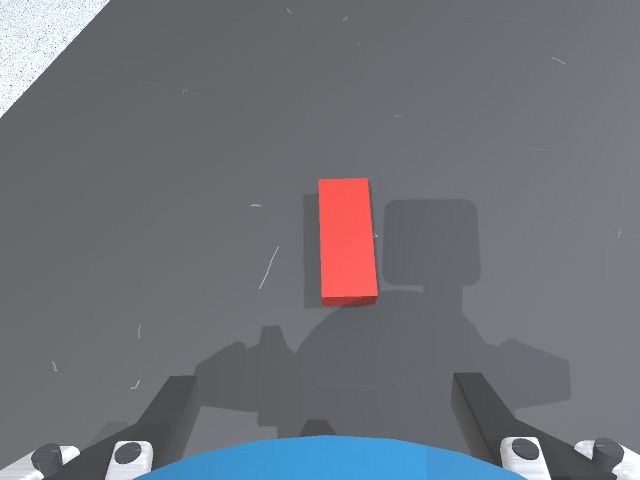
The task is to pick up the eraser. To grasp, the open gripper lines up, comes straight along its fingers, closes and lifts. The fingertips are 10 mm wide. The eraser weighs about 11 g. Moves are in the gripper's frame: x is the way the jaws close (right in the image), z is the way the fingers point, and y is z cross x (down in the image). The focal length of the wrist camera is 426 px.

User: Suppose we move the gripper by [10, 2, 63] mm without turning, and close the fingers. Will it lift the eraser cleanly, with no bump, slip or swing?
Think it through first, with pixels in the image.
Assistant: Open fingertips: [269, 286] and [429, 284]
Their height above the table: 11 mm
Way in: clear.
The fingers overlap it by 4 mm from their tips.
Width at the pads: 20 mm
Once gripped, the pads press on it head-on.
Weight: about 11 g
Center of mass: [345, 239]
The pads can hold that.
Answer: Yes.

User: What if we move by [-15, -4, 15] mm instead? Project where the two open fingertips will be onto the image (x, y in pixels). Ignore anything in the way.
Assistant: [159, 345] and [384, 343]

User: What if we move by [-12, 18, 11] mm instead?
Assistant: [173, 418] and [392, 416]

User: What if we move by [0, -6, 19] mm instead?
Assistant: [215, 329] and [434, 326]

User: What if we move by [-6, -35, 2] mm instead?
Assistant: [155, 256] and [435, 253]

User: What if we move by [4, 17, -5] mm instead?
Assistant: [215, 463] and [465, 461]

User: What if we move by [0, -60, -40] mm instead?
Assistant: [38, 186] and [609, 178]

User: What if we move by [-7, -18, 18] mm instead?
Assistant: [182, 294] and [410, 291]

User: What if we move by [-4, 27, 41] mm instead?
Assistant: [227, 378] and [400, 376]
